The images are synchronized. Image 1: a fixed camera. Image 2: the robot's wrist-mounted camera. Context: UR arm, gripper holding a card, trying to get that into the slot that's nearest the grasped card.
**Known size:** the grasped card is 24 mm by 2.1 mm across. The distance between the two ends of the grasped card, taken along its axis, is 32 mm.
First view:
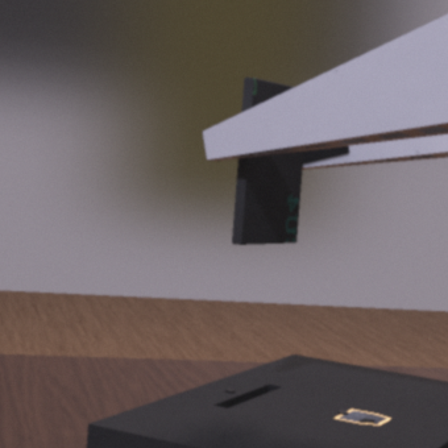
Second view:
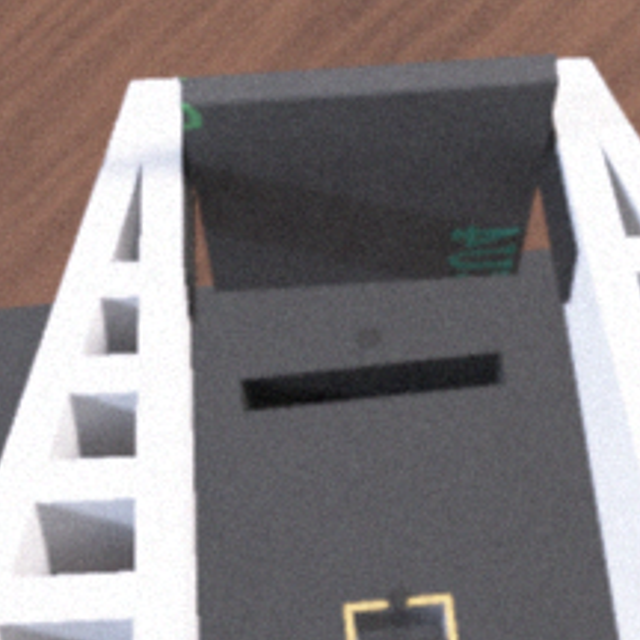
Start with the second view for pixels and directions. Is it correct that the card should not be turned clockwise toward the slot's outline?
Yes

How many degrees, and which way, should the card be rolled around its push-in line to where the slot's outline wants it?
2° counterclockwise.

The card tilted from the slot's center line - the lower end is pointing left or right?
Left

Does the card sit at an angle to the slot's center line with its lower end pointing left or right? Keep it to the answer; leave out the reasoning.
Left

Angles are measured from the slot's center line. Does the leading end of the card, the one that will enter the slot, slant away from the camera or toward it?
toward

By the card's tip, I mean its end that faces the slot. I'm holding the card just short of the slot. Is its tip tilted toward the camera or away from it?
Toward the camera.

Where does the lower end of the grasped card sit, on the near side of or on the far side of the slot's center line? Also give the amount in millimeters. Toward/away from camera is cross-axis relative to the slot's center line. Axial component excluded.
Near side, 0.4 mm
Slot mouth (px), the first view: [249, 395]
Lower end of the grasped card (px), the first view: [265, 243]
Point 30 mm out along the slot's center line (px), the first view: [262, 249]
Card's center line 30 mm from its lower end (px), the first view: [277, 93]
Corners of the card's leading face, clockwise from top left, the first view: [231, 244], [287, 242], [296, 243], [241, 245]
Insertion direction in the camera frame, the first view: [-0.10, 0.99, 0.10]
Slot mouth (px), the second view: [372, 381]
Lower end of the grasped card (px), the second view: [364, 272]
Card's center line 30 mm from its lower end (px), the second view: [367, 93]
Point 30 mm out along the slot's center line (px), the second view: [363, 273]
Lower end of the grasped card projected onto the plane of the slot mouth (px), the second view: [374, 385]
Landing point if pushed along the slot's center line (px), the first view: [251, 395]
